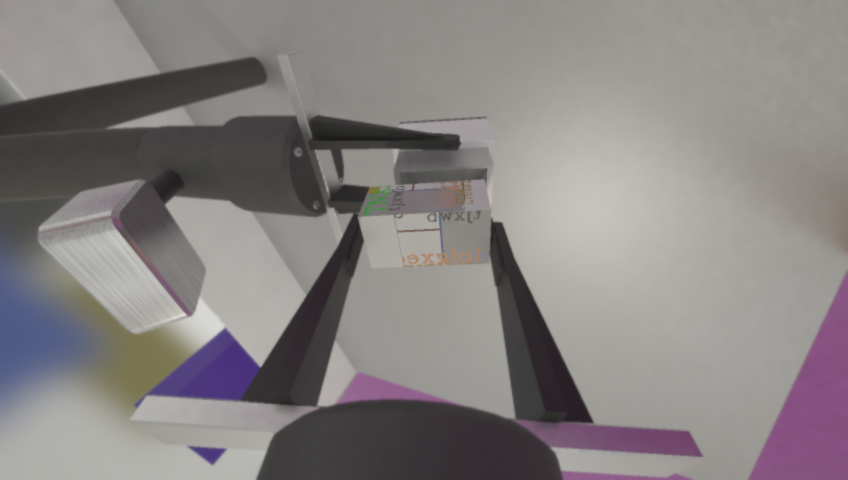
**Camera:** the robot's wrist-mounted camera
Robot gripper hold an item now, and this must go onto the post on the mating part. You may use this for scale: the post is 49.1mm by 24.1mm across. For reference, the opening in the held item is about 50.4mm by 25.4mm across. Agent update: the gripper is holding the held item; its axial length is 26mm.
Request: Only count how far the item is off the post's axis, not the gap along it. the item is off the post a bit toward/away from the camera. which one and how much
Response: away, 3.3 mm

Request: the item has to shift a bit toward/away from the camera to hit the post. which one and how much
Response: toward, 3.3 mm

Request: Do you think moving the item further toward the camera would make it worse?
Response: No

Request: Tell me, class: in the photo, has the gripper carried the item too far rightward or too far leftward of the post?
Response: It has carried it too far leftward.

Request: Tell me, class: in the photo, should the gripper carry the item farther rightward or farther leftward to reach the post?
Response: It should carry it farther rightward.

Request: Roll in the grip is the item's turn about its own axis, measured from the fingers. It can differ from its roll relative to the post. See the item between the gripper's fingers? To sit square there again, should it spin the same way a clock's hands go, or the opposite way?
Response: It should spin the same way as a clock's hands, by 8°.
